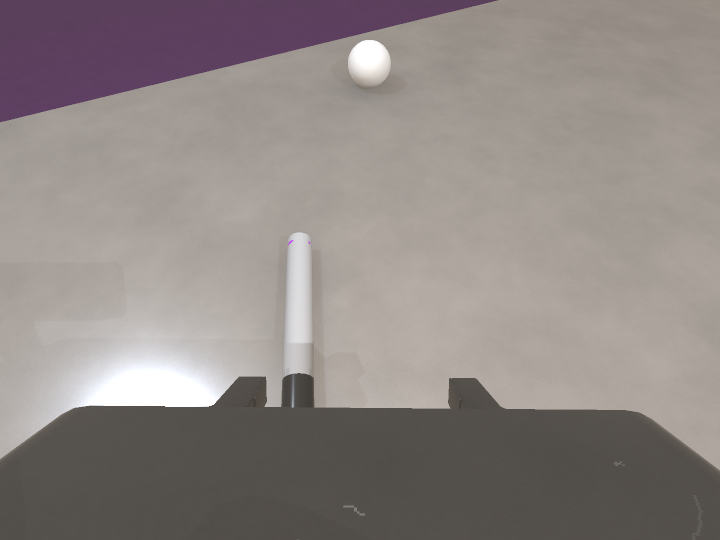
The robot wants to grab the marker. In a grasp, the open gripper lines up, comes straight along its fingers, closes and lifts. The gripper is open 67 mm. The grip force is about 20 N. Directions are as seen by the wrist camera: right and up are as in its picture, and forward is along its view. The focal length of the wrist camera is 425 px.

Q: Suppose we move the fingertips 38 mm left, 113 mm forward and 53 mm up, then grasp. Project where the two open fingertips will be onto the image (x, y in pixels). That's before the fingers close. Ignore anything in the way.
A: [245, 255] and [351, 256]

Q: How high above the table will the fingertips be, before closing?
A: 11 mm

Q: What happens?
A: It's held firmly, and lifts cleanly.

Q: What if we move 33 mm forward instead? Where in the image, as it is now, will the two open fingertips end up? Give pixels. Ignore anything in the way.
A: [282, 368] and [433, 369]

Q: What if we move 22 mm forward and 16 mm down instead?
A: [277, 412] and [437, 413]
